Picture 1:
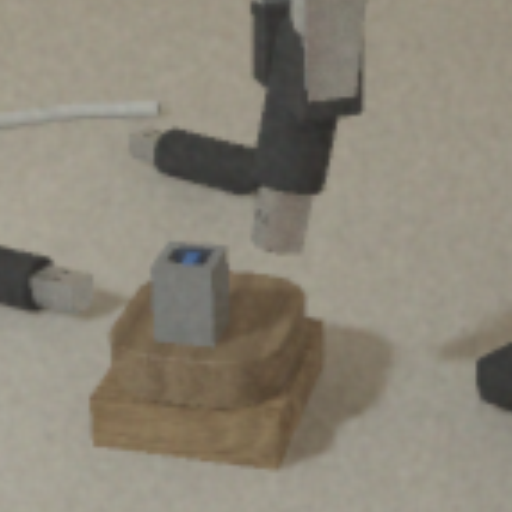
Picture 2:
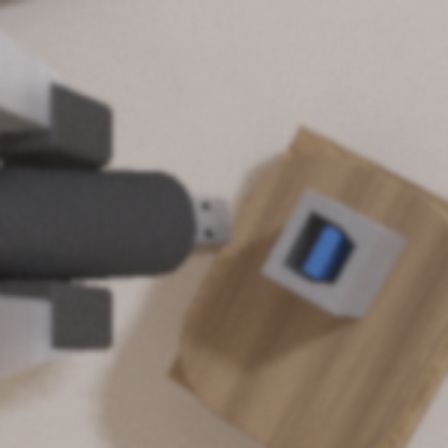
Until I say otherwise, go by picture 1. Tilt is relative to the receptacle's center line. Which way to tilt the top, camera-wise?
Toward the camera.
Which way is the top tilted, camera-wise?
Away from the camera.
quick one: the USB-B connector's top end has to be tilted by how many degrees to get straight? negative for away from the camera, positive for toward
+8°
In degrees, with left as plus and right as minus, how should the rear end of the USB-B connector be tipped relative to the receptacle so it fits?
+11°
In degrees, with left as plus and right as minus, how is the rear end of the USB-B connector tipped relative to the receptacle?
-11°
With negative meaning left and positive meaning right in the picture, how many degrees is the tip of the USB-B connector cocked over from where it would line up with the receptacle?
-11°
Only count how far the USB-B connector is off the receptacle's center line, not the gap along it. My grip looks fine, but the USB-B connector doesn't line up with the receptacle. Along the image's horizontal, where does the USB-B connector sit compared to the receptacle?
To the right of it.
